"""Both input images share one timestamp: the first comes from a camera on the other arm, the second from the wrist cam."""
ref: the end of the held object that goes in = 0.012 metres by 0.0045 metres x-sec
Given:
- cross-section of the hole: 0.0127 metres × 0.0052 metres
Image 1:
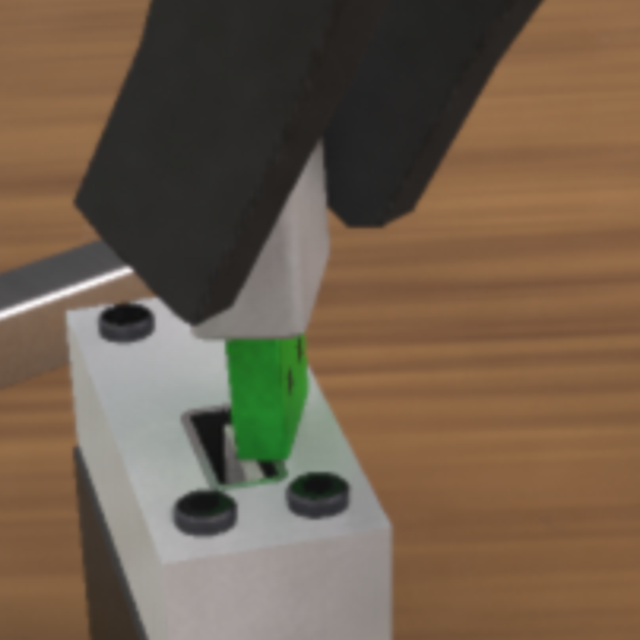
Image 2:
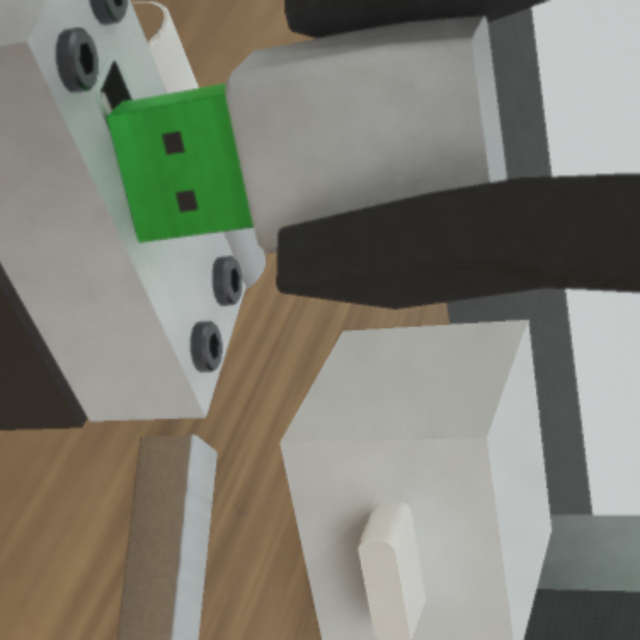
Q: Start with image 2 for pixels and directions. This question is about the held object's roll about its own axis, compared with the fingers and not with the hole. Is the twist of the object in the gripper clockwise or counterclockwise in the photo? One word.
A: counterclockwise
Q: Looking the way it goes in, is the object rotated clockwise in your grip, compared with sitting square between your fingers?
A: No
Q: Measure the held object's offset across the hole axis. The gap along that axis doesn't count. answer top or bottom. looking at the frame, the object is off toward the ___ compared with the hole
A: bottom
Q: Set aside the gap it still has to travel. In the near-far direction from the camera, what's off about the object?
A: It's too near the camera.
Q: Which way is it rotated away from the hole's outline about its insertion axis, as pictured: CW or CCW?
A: CW
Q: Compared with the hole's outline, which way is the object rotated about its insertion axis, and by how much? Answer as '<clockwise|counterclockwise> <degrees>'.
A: clockwise 22
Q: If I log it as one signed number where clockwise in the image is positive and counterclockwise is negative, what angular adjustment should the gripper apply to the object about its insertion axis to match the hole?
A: -22°
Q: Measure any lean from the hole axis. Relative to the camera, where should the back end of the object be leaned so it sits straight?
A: Toward the camera
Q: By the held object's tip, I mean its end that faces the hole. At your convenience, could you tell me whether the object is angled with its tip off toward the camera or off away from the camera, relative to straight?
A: Toward
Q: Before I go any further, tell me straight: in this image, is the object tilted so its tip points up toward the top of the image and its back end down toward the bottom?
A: No
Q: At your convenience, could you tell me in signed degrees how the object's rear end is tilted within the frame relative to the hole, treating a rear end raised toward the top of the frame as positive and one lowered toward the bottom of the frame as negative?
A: +2°
